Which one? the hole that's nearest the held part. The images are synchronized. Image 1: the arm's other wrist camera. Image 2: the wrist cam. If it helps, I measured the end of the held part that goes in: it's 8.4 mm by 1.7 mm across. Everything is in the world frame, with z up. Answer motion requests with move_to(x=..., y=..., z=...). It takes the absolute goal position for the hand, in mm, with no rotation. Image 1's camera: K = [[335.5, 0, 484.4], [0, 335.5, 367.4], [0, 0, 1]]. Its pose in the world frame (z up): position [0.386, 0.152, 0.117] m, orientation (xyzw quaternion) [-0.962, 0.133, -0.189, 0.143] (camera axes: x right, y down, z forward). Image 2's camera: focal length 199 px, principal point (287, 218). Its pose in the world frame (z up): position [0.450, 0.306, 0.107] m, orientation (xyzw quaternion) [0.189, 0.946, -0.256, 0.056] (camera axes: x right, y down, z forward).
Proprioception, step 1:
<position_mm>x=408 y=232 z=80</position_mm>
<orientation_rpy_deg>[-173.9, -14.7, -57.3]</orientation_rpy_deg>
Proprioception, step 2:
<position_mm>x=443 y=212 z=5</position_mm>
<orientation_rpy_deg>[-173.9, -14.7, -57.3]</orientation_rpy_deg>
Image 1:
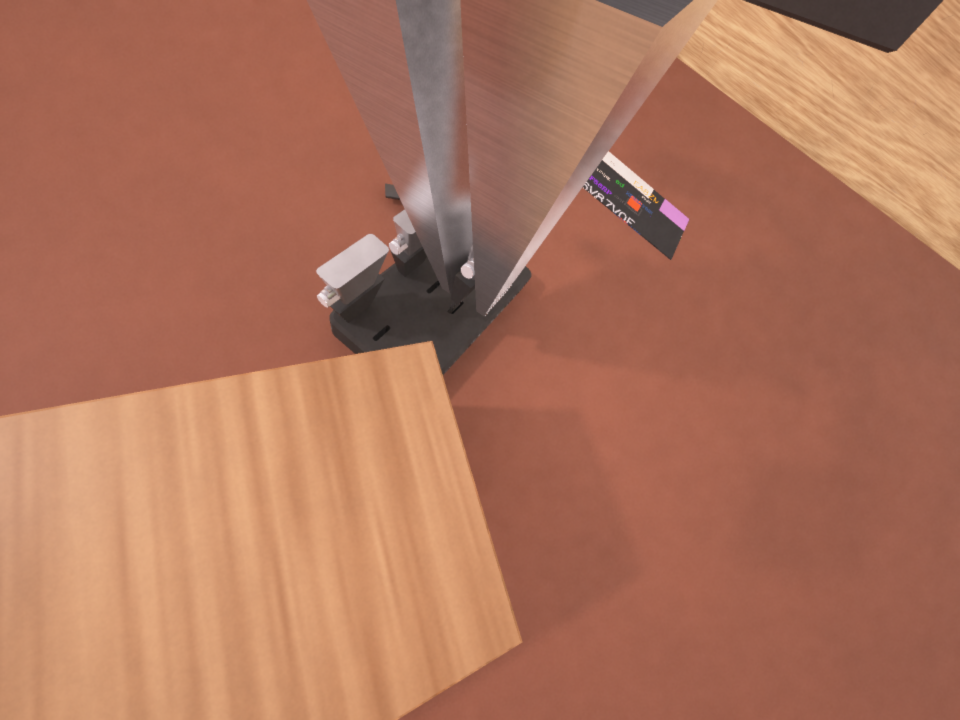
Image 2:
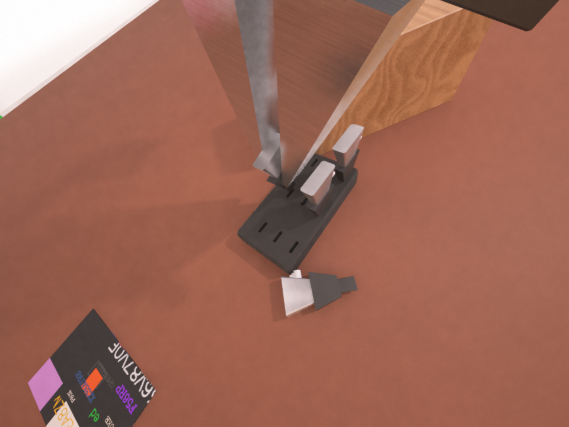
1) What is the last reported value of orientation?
[-173.9, -14.7, -57.3]

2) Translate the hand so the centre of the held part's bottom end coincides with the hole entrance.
move_to(x=446, y=214, z=2)

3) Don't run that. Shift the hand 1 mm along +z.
move_to(x=443, y=212, z=6)
